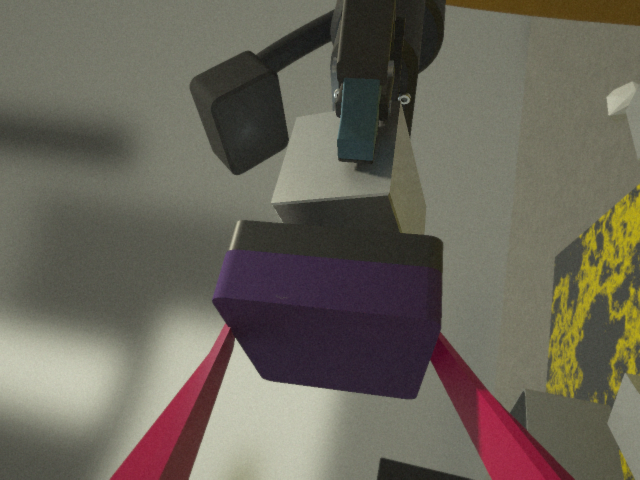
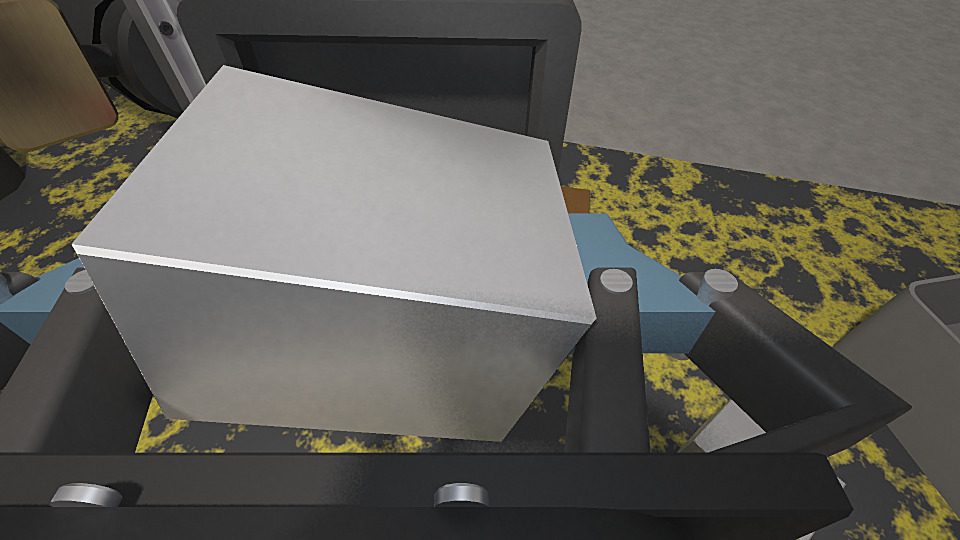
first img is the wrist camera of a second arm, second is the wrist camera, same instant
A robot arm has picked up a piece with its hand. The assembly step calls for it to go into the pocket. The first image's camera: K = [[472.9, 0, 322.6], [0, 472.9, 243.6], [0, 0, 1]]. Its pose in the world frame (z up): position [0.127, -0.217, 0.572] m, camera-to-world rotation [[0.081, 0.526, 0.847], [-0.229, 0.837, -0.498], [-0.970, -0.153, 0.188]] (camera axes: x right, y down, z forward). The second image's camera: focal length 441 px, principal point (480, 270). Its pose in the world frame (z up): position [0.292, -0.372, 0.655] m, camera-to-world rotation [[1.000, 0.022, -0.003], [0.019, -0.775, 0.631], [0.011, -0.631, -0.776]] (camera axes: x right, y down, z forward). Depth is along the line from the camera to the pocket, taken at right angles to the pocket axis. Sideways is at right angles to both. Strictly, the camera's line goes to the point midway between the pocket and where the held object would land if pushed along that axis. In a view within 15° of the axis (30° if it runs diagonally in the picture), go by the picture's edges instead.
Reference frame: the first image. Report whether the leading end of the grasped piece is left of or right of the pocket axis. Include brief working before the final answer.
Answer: Leading end at (352, 251), pocket at (341, 290)
Gap along the axis ≈ 15.4 mm
Pushed straight in, it lands at (346, 290)
Its miss has a component of 5.6 px right
Scale that way ≈ 2.94 px/mm
Offset = 5.6 / 2.94 = 1.9 mm
Answer: right
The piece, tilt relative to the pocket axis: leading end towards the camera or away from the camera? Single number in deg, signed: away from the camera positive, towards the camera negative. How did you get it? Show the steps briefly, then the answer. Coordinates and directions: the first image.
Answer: Leading end at (352, 251)
30 mm back along its center line: (362, 189)
If it were straight, that would be at (361, 185)
The difference has a component of 2.7 px away from the camera
At about 1.6 px/mm, that's 2.7 / 1.6 = 1.7 mm
Its back end leans asin(1.7 / 30) = 3° that way, so its leading end points towards the camera
Answer: -3
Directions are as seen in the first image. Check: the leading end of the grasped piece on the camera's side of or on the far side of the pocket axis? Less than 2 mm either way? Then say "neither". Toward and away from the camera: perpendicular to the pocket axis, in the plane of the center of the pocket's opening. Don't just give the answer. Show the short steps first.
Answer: The first image: leading end at (352, 251), pocket at (341, 290)
The second image: leading end at (386, 191), pocket at (396, 144)
Let g be the gap along the axis, d the offset away from the first image's camera, and s the offset to the right in the first image
s ≈ 1.9 mm
In the first image it looks 14.0 mm out along the axis: 0.9 g - 0.43 d = 14.0
In the second image it looks 0.6 mm across the axis (right is positive): 0.89 d + 0.45 s = 0.6
Solving: g = 15.4 mm, d = -0.3 mm
Answer: neither
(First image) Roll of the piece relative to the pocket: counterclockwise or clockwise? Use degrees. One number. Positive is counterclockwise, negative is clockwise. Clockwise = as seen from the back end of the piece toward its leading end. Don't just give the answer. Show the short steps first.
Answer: Across its leading end, its midline runs from (302, 254) to (405, 249)
Matched to the pocket, that would run from (299, 246) to (406, 257)
So it's rolled about 15° clockwise
Answer: -15
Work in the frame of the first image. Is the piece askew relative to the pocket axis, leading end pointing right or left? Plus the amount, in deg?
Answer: left, 1 deg
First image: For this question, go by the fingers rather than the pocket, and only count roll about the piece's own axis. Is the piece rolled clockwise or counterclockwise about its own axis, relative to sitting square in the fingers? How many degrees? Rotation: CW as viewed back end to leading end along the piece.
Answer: clockwise, 15 deg
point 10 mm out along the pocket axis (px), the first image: (344, 264)
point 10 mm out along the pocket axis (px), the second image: (389, 169)
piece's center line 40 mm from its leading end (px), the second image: (358, 355)
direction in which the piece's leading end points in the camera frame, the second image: [-0.04, -0.73, 0.68]
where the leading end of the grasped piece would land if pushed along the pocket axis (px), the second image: (396, 152)
